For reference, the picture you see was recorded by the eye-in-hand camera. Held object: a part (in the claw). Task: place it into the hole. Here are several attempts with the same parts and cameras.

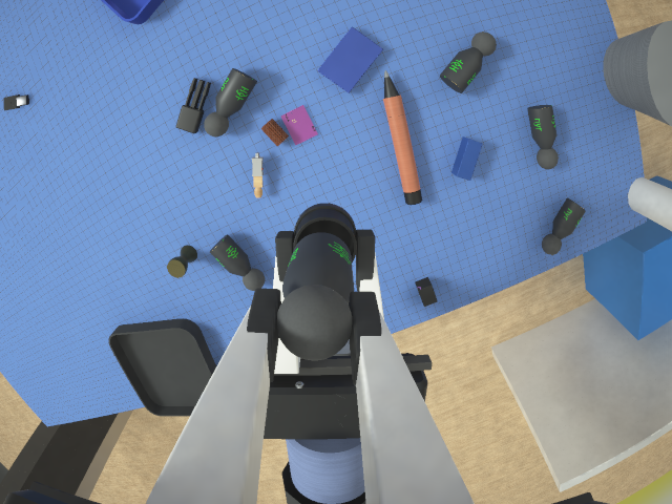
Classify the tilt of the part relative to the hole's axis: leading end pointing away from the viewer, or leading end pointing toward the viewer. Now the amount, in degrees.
toward, 1.0 degrees
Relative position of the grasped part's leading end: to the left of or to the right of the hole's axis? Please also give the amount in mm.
left, 1.5 mm
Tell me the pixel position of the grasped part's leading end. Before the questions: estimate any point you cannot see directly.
(321, 260)
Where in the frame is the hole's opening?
(325, 248)
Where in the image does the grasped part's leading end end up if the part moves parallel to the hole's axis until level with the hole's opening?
(321, 252)

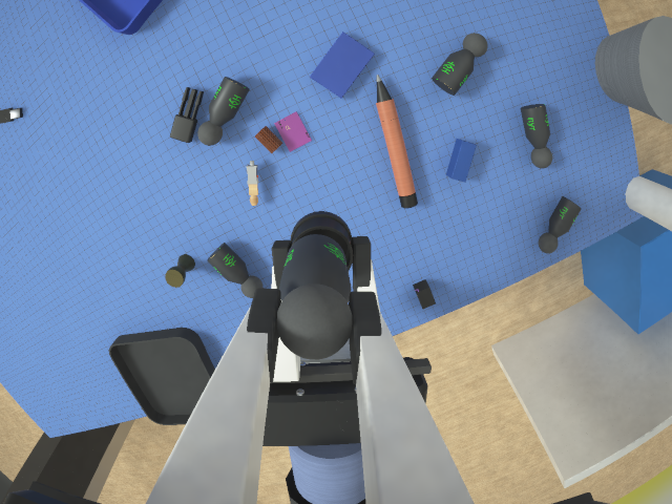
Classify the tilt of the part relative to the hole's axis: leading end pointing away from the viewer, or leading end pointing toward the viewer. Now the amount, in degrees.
0.0 degrees
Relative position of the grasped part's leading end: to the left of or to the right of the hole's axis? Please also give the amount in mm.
left, 2.5 mm
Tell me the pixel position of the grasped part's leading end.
(316, 262)
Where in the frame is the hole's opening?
(321, 256)
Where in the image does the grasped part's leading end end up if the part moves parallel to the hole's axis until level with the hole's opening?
(316, 255)
